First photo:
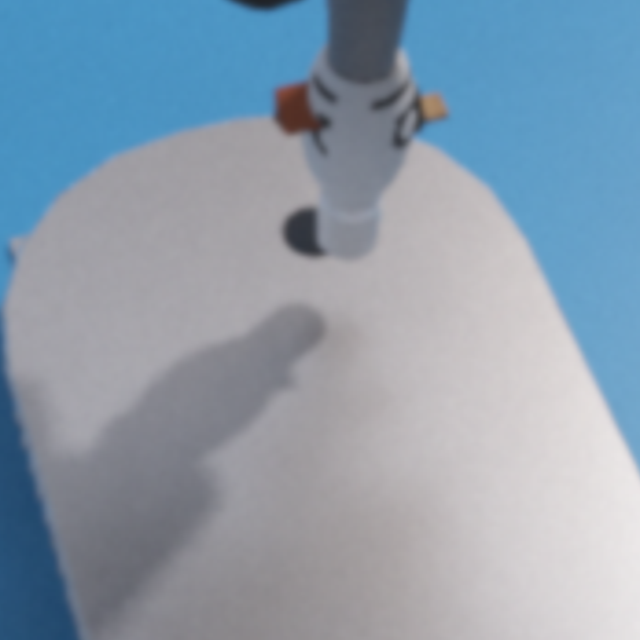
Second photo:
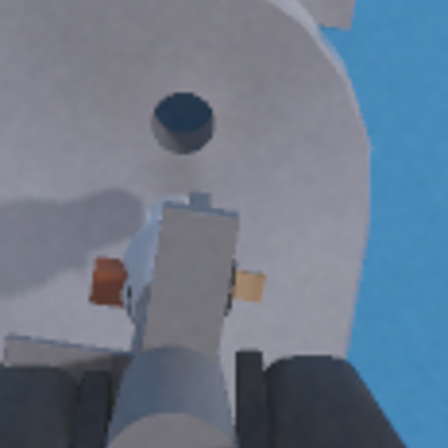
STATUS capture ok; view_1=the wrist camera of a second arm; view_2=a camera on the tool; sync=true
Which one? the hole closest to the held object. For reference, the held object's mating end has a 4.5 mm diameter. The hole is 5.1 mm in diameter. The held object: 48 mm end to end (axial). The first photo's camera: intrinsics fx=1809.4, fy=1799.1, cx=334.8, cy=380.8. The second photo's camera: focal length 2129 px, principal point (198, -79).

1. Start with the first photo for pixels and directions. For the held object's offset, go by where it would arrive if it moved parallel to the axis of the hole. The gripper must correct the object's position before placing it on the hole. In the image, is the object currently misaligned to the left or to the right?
To the right
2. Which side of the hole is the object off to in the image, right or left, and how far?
Right, 3 mm
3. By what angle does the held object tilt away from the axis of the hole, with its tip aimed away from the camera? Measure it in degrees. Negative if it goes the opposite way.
-0.1
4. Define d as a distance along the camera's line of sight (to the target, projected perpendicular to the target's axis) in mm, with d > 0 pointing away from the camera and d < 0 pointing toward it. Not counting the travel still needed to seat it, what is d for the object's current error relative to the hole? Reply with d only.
-5
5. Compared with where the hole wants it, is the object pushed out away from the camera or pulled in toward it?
Pulled in
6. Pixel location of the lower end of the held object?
(347, 237)
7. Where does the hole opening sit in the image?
(313, 231)
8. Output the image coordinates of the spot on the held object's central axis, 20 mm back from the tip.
(363, 52)
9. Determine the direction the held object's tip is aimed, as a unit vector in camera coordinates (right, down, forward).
[-0.04, 0.53, 0.85]
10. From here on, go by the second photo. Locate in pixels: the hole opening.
(183, 123)
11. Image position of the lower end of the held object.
(176, 221)
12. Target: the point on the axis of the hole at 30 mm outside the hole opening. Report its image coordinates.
(180, 237)
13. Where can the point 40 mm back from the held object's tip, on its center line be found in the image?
(172, 425)
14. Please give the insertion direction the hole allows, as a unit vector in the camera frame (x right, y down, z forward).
[0.00, -0.16, 0.99]
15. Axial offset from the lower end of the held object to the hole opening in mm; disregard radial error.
7 mm
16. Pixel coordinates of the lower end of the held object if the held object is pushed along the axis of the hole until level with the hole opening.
(176, 196)
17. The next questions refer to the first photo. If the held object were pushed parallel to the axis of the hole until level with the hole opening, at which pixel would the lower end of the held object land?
(343, 289)
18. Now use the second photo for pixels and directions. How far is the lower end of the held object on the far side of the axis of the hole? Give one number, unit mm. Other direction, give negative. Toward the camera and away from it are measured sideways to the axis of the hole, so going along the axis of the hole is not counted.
6
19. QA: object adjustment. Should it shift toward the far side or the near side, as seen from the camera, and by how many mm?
Near side, 6 mm
